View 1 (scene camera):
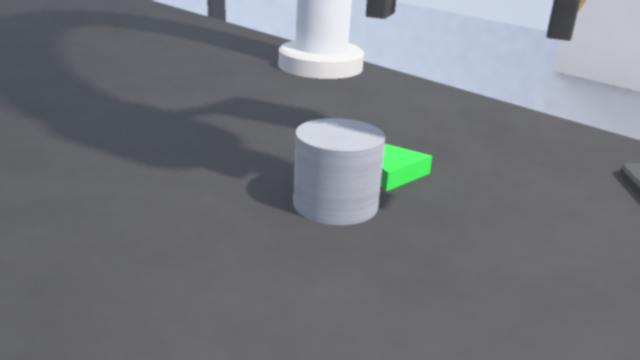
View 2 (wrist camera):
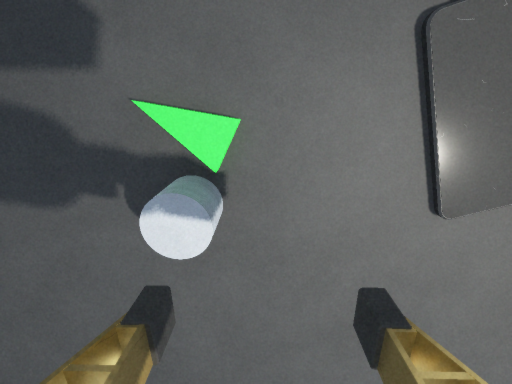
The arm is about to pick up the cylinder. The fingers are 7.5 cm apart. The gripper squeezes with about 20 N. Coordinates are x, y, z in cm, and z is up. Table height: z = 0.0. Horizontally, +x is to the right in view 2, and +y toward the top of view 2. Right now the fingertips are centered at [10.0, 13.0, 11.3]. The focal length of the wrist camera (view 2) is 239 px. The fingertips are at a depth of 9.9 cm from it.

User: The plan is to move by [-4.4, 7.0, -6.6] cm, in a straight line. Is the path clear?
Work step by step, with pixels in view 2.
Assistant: Path of the gripper's tip: [263, 306] to [189, 121]
Height above the table: 11.3 cm to 4.6 cm
Nothing is in the way.
Answer: Yes

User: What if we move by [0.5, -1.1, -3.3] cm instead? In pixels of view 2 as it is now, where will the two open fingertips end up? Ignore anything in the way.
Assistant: [205, 276] and [340, 277]

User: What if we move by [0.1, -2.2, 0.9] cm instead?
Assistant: [175, 363] and [358, 366]

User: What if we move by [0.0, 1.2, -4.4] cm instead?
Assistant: [198, 229] and [329, 229]

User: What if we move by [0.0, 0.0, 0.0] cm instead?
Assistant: [173, 305] and [355, 308]
